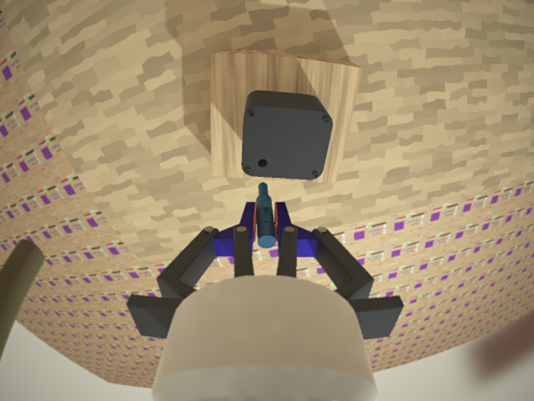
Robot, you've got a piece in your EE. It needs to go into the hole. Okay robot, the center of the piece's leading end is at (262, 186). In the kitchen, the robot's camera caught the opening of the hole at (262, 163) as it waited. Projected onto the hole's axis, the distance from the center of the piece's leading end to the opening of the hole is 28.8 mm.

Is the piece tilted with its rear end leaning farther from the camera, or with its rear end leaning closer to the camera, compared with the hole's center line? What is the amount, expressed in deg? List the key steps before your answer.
If it were straight, the piece would be seen about 34° from end-on
It's seen about 34° from end-on
Its rear end leans 34 - 34 = 0°
So: 0 degrees
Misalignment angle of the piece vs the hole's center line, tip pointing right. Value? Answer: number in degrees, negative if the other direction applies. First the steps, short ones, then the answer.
Tip at (262, 186)
50 mm back along its center line: (266, 241)
If it were straight, that would be at (263, 241)
The difference has a component of 2.9 px right
At about 1.96 px/mm, that's 2.9 / 1.96 = 1.5 mm
Its rear end leans asin(1.5 / 50) = 2° that way, so its tip points left
So: -2
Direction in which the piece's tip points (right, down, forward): [-0.05, -0.61, 0.79]
